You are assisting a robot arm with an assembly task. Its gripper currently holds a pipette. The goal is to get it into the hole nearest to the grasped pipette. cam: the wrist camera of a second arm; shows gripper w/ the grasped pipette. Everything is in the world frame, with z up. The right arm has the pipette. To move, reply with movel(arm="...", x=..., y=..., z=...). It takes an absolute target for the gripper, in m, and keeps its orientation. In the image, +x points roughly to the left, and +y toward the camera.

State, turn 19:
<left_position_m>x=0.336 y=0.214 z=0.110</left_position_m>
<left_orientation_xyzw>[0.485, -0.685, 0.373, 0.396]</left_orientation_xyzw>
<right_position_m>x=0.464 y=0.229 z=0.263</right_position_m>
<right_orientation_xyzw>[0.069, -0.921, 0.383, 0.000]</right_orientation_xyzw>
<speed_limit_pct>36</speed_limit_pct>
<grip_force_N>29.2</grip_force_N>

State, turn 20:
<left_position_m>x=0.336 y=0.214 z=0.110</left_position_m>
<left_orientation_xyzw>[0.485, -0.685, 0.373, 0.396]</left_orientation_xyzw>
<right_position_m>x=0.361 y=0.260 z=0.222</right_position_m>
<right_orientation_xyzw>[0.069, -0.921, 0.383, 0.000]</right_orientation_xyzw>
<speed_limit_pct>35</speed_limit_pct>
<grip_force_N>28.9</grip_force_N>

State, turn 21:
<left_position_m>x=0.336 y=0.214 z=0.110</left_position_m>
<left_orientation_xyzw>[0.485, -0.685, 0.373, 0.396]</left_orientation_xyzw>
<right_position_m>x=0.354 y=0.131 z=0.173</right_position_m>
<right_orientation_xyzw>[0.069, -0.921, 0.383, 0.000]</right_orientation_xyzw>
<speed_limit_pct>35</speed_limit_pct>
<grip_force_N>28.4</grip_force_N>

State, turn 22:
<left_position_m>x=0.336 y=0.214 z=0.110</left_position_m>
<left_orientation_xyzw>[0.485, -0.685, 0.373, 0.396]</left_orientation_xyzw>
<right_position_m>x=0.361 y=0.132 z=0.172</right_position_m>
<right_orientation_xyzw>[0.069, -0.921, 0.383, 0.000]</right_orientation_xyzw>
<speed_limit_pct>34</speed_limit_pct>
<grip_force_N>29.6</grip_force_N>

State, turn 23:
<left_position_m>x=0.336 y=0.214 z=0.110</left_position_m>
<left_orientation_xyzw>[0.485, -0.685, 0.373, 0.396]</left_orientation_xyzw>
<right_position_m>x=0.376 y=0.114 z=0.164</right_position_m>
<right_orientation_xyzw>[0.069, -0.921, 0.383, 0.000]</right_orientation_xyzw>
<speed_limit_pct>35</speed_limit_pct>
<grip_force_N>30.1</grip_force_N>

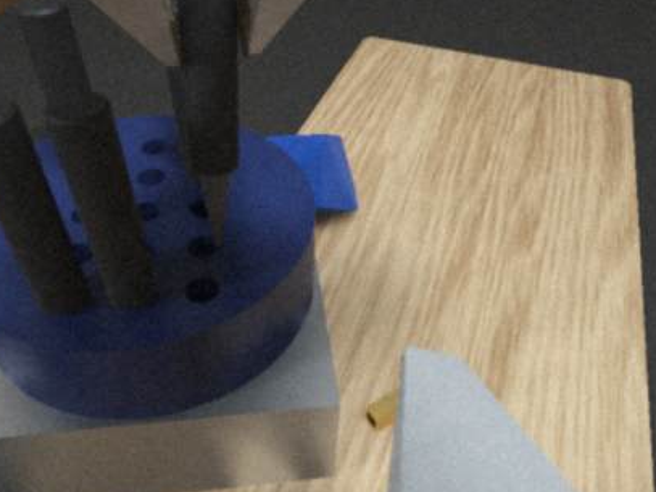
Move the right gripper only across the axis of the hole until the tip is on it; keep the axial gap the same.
movel(arm="right", x=0.381, y=0.113, z=0.164)
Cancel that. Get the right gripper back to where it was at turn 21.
movel(arm="right", x=0.354, y=0.131, z=0.173)
